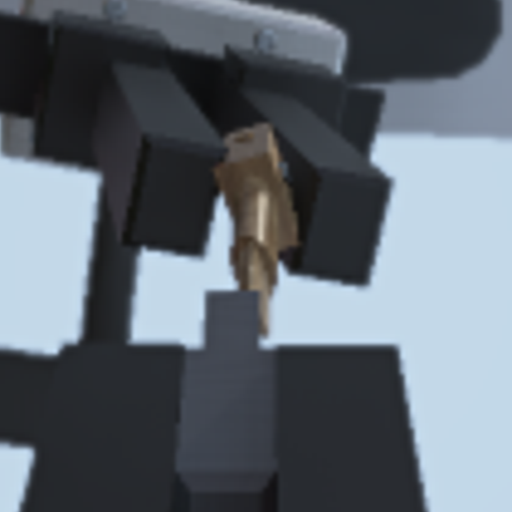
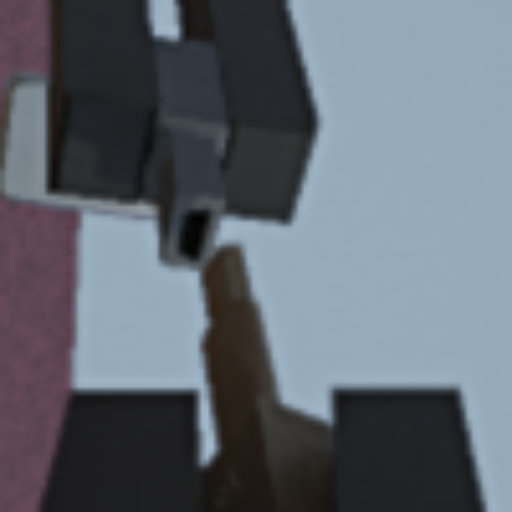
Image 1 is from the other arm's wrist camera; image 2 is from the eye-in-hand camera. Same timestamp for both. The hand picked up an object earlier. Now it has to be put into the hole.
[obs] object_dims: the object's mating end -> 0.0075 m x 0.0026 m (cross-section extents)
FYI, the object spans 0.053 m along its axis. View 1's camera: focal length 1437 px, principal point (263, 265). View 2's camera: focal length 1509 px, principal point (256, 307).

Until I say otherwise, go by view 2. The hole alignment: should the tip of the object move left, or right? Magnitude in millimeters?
Left, 2.6 mm
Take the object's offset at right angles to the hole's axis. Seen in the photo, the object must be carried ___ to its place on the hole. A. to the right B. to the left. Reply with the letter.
B
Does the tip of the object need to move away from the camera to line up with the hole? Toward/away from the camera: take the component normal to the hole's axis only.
Yes
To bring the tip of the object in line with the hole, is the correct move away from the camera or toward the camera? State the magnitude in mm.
Away, 1.4 mm
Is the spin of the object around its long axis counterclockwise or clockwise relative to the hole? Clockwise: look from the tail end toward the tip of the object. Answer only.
Clockwise
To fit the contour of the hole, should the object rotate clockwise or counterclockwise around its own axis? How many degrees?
Counterclockwise, 18°
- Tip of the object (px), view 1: (250, 315)
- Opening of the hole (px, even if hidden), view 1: (232, 334)
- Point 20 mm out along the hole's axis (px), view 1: (235, 260)
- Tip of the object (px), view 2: (218, 262)
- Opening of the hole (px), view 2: (193, 234)
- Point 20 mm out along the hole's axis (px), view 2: (205, 332)
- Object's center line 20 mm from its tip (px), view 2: (237, 366)
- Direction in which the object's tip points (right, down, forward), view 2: [-0.13, -0.60, 0.79]
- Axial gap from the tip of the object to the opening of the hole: 8.6 mm
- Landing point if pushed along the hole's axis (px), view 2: (212, 222)
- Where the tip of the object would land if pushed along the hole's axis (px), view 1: (250, 350)
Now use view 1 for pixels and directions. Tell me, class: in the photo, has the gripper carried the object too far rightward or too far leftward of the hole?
It has carried it too far rightward.
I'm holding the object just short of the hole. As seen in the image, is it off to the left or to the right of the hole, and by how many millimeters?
To the right, 2.1 mm
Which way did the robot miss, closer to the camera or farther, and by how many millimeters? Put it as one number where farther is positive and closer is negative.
+2.1 mm
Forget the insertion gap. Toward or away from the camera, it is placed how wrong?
Too far away from the camera
